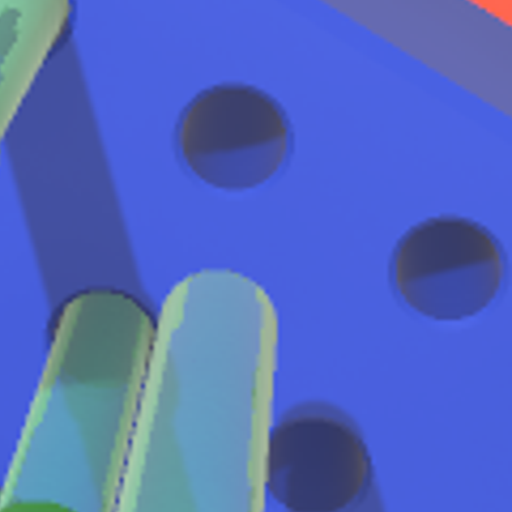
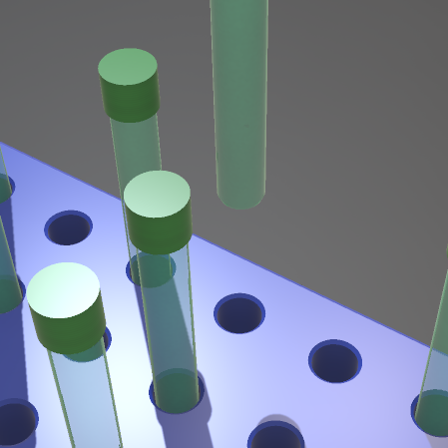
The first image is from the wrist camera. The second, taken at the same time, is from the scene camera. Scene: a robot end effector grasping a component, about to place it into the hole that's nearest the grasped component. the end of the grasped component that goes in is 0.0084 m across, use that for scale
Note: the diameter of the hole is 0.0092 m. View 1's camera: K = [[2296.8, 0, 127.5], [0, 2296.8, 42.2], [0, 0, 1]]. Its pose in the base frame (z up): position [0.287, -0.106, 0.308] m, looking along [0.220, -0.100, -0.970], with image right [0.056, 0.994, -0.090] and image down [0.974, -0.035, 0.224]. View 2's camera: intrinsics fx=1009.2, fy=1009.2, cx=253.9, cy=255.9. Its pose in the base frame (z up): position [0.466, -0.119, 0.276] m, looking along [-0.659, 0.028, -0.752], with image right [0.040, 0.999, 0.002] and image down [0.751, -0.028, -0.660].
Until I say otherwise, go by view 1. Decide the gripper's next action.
Move the component 1.1 mm left and 2.9 mm towards the camera. Then push it straight in.
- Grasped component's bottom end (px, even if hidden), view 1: (219, 321)
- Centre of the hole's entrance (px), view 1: (233, 141)
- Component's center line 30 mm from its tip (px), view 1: (193, 495)
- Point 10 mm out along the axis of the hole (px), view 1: (228, 173)
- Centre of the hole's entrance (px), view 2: (239, 313)
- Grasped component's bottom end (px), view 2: (241, 193)
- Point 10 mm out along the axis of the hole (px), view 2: (239, 281)
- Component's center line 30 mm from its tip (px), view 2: (239, 53)
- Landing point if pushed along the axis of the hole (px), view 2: (242, 325)
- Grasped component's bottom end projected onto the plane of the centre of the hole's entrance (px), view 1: (241, 175)
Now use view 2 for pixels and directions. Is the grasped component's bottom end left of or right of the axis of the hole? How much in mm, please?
Right, 0.6 mm
